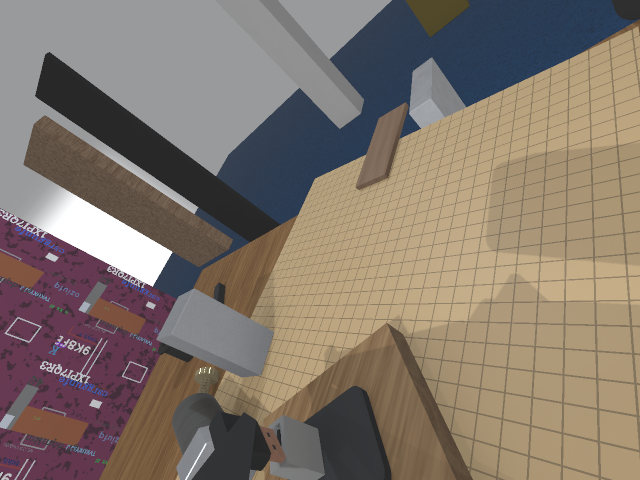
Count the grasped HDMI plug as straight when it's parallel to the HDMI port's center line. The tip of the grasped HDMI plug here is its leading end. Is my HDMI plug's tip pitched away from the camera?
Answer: Yes.
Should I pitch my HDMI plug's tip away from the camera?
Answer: No.
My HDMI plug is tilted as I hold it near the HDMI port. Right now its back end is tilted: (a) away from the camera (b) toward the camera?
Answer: b
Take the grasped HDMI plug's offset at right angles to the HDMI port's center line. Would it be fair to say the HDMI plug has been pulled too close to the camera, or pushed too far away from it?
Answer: pulled
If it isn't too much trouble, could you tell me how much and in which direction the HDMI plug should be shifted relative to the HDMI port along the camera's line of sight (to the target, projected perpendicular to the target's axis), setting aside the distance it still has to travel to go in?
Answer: 2 mm away from the camera
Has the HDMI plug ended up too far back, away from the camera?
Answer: No
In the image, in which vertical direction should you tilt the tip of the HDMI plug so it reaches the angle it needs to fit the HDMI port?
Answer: Down
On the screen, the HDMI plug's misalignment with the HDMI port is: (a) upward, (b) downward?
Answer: (b) downward
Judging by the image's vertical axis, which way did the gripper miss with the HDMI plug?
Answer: Down
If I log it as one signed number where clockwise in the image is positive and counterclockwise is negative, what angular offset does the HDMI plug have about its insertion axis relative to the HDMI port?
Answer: -22°
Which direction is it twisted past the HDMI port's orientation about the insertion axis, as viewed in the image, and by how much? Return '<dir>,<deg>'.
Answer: counterclockwise,22
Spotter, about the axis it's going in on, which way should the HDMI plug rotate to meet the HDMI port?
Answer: Clockwise
